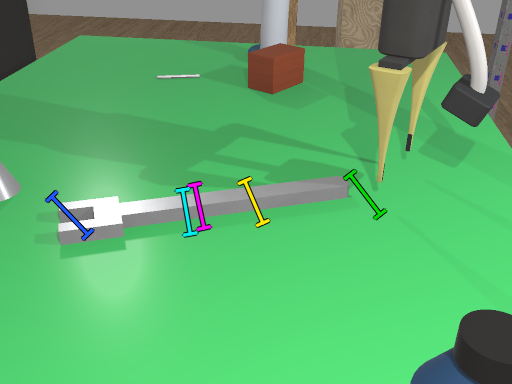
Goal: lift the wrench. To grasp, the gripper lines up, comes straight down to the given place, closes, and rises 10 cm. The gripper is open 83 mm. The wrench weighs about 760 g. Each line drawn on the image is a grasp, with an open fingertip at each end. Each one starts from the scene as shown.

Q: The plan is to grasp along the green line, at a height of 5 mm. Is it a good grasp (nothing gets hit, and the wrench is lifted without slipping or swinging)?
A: No

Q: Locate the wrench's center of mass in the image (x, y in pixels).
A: (199, 205)

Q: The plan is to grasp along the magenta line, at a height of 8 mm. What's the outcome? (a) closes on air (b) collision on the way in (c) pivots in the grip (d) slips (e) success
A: e

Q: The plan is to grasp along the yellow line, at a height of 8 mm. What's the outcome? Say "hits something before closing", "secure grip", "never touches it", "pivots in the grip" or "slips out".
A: pivots in the grip
